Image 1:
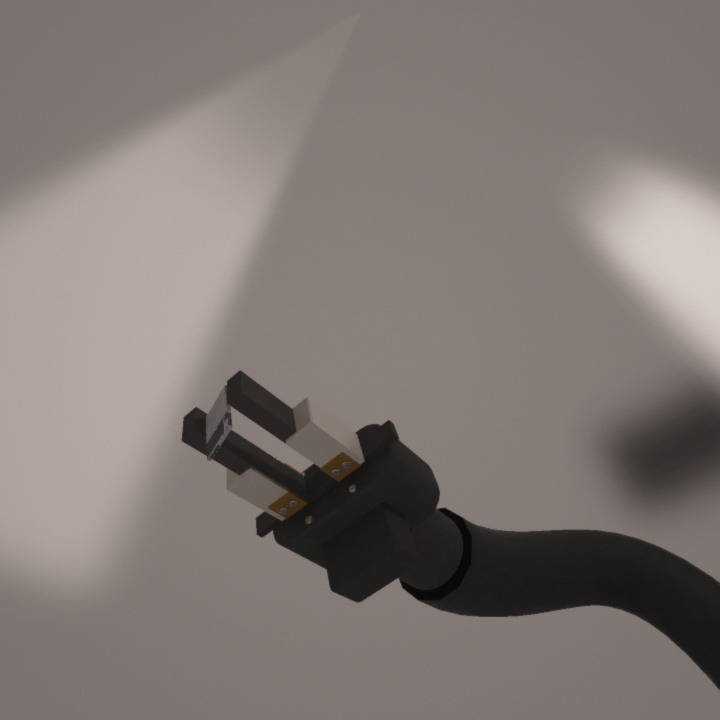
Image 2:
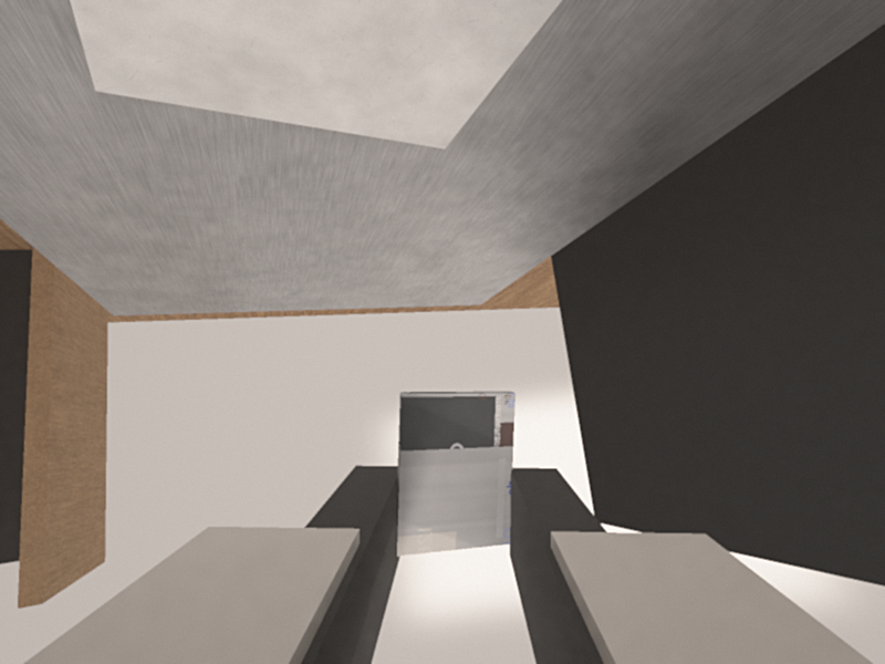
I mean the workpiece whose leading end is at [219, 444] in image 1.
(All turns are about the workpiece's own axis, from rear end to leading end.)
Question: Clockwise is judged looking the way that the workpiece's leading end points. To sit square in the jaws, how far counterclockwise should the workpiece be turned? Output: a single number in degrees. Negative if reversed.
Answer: 18

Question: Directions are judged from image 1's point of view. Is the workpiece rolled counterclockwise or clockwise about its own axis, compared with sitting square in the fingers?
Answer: counterclockwise
